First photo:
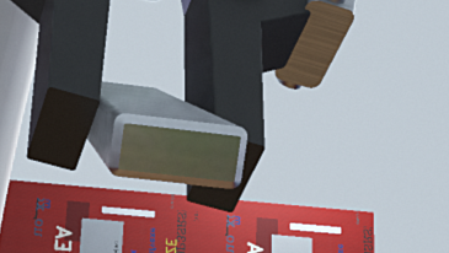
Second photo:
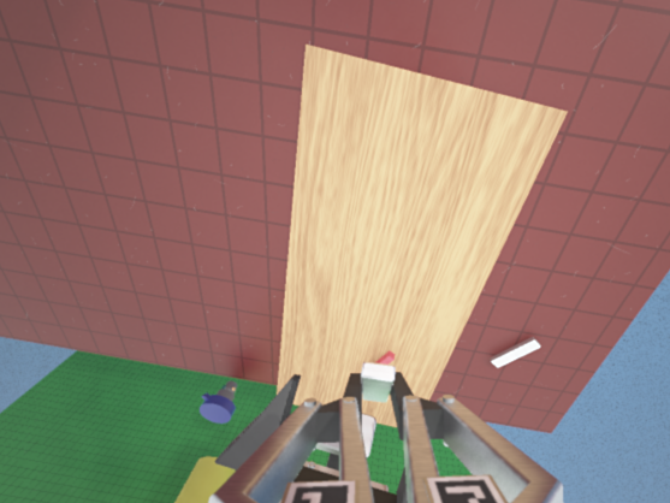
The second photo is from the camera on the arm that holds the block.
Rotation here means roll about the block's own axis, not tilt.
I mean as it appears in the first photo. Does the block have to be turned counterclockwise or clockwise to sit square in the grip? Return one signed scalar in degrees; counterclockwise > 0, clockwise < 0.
-9
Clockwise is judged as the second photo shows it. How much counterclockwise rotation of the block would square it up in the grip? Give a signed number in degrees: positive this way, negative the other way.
+9
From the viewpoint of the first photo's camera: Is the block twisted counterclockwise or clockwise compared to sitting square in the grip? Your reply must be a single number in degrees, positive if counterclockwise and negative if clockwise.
+9
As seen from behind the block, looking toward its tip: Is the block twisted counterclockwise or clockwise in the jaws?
clockwise
